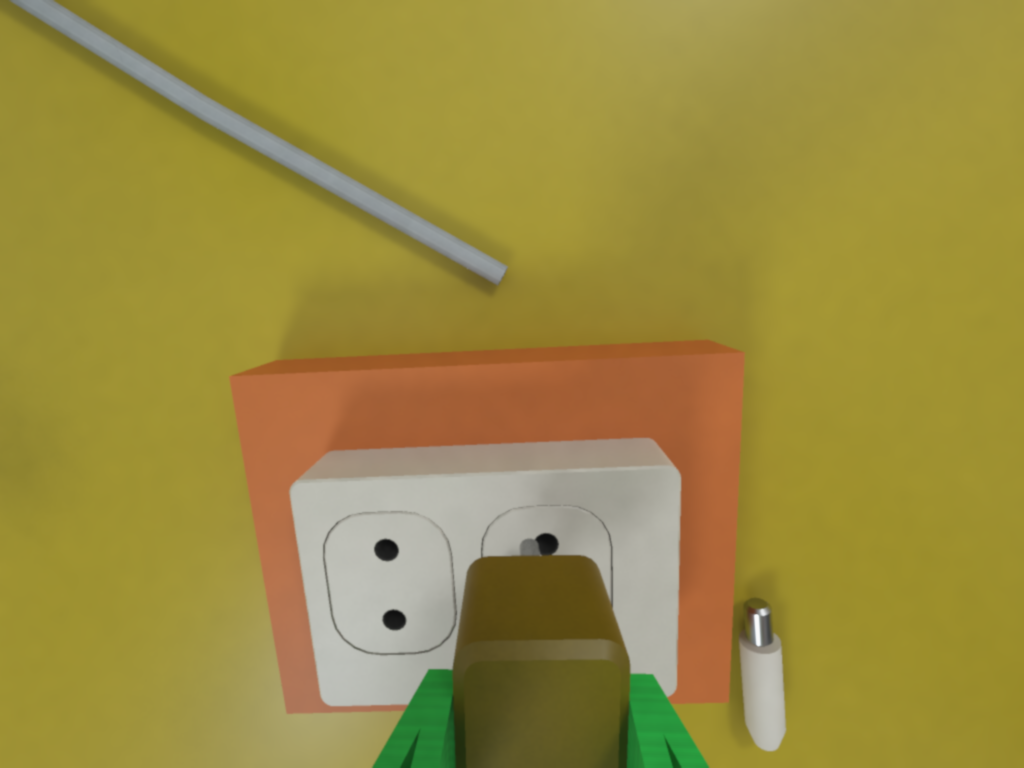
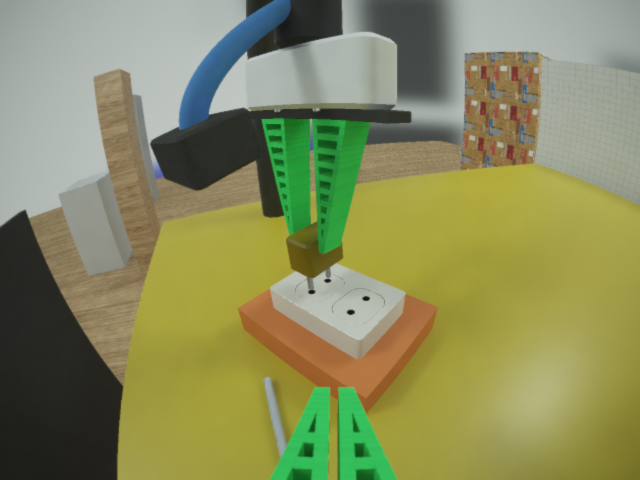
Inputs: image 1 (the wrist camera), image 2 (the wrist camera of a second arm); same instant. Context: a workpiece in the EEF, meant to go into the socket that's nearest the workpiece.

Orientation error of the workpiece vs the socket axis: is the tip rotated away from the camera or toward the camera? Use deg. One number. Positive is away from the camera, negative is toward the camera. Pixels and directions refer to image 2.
0
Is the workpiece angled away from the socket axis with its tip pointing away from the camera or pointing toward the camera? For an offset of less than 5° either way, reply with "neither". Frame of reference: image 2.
neither
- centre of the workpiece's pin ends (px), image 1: (529, 586)
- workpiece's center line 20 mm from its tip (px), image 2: (317, 260)
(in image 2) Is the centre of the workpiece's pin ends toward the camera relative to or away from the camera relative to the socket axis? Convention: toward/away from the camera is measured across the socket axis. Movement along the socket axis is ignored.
toward
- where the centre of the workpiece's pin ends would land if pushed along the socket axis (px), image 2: (320, 290)
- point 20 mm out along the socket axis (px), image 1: (552, 638)
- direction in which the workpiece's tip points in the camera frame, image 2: [0.11, 0.88, 0.47]
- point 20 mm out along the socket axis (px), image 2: (318, 265)
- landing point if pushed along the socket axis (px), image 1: (528, 566)
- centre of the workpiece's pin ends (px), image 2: (320, 282)
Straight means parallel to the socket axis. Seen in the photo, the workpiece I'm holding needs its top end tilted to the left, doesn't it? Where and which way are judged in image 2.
No
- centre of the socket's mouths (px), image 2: (319, 286)
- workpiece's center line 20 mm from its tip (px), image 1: (533, 646)
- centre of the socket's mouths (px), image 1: (547, 580)
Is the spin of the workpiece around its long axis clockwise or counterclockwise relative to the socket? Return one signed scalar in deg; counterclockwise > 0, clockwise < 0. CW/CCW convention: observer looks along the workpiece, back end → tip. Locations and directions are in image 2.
-2
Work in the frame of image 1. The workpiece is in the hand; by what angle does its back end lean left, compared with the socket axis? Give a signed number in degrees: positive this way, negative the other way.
-2
